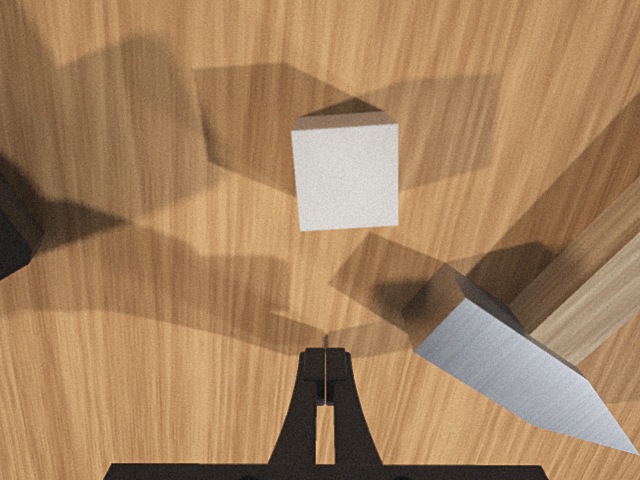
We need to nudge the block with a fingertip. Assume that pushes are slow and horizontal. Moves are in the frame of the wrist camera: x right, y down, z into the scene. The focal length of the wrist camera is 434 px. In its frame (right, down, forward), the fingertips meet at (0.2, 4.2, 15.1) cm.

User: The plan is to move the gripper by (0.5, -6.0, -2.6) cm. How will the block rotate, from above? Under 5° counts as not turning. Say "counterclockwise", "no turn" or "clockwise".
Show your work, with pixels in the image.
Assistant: The push goes from (325, 360) to (344, 176).
In the image, it goes mostly up.
The center of mass is at (344, 168). Projected to the push's height, it's at (343, 162).
The push's line passes through the center of mass.
Pushing up, through the center of mass, slides it with almost no turn.
Answer: no turn

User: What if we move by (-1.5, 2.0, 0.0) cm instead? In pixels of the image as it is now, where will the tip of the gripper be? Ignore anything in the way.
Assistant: (282, 418)
